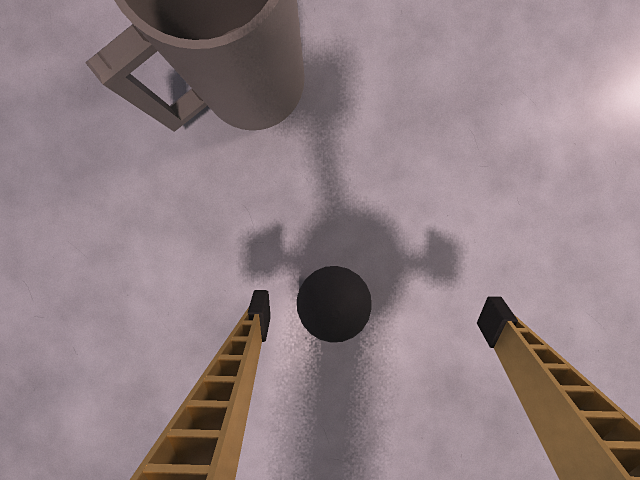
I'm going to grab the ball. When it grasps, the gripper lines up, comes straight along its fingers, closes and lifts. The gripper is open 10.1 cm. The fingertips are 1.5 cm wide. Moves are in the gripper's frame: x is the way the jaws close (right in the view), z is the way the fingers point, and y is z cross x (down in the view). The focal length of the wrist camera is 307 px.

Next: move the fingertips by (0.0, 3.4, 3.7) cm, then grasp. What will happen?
It's held firmly, and lifts cleanly.

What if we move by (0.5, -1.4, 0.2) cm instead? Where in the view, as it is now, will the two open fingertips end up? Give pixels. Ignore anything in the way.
(279, 279) and (498, 285)

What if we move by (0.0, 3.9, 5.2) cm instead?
(284, 292) and (431, 296)

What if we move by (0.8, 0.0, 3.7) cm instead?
(293, 258) and (467, 263)

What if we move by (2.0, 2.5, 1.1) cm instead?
(312, 323) and (495, 328)

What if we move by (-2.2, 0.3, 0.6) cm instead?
(228, 299) and (430, 304)

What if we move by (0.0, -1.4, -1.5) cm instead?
(262, 305) and (507, 312)

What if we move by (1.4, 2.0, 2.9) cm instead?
(302, 295) and (473, 300)

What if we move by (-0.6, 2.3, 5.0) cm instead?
(274, 275) and (428, 279)
